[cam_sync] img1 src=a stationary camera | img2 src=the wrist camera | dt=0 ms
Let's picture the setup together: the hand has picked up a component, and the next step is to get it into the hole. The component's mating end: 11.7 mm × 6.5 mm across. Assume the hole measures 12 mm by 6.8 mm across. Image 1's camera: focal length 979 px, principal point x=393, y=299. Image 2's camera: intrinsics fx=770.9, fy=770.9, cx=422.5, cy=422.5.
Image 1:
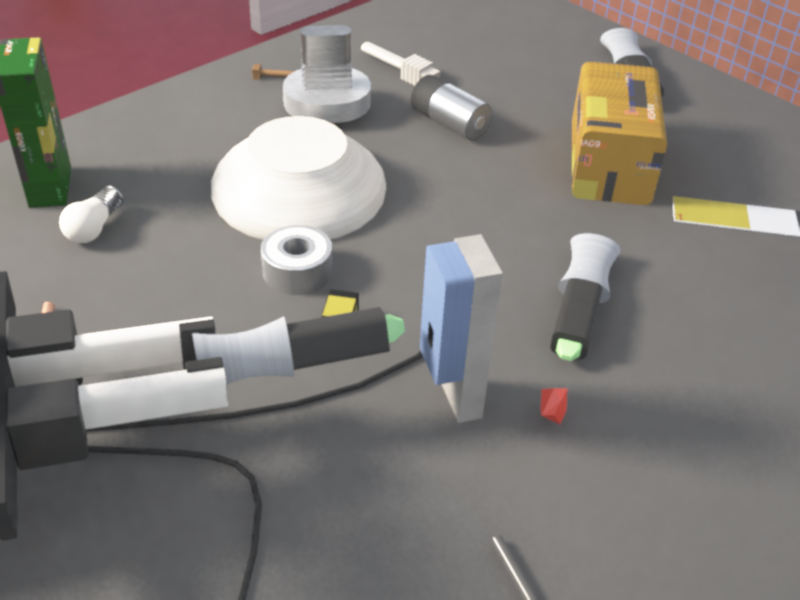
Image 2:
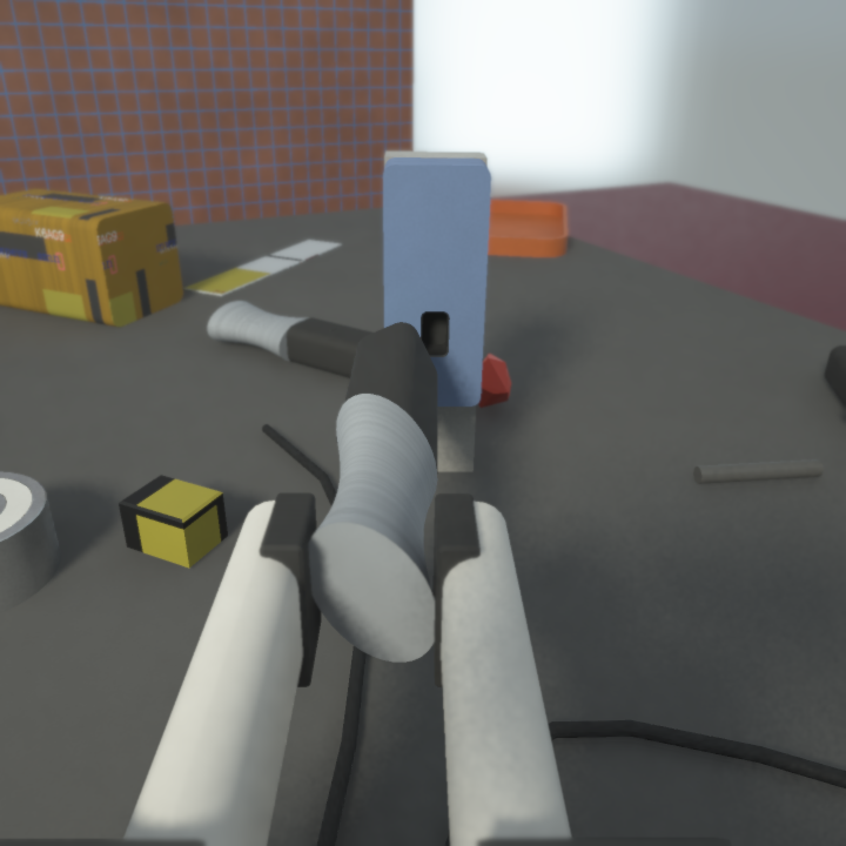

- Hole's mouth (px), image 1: x=430, y=335
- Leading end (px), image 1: x=403, y=325
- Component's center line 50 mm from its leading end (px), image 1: x=293, y=346
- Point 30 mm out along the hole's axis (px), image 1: x=365, y=347
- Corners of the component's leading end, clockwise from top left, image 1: x=402, y=319, x=403, y=321, x=404, y=332, x=403, y=330
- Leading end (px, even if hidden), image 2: x=399, y=348
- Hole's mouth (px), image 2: x=434, y=334
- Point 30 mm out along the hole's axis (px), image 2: x=438, y=379
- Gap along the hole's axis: 9.9 mm
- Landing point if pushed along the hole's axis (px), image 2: x=399, y=334
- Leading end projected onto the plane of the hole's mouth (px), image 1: x=424, y=321
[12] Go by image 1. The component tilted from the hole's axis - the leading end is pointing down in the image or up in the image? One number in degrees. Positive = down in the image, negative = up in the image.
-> -0.5
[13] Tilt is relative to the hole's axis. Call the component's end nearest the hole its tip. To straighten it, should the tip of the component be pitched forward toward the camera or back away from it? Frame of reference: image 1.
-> The tip should be pitched back away from the camera.
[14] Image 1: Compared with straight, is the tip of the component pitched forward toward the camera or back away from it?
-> The tip is pitched forward toward the camera.
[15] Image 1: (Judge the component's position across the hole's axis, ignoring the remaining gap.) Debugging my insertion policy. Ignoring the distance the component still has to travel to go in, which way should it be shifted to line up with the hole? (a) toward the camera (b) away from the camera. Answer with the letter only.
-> a
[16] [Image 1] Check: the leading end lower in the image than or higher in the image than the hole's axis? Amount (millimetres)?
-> Higher, 6.6 mm
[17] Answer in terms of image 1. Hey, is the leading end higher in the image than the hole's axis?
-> Yes
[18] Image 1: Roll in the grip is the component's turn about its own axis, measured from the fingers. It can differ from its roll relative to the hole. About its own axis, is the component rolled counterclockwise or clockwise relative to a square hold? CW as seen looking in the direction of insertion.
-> Counterclockwise
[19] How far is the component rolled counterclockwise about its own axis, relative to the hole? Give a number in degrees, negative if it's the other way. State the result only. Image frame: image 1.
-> 25.2
